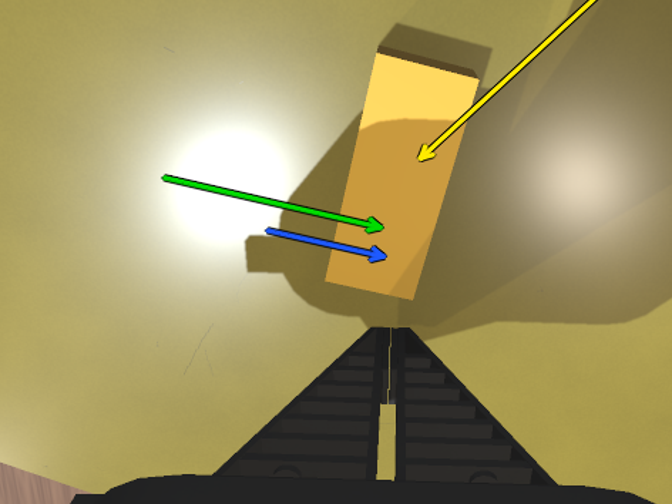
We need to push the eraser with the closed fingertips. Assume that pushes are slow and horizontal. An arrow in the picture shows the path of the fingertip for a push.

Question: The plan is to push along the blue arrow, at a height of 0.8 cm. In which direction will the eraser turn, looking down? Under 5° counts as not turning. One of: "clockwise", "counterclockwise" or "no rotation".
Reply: counterclockwise

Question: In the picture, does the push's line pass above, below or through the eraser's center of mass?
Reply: Below it

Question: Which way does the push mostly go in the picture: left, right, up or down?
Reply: right

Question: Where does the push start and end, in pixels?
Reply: From (268, 230) to (383, 256)
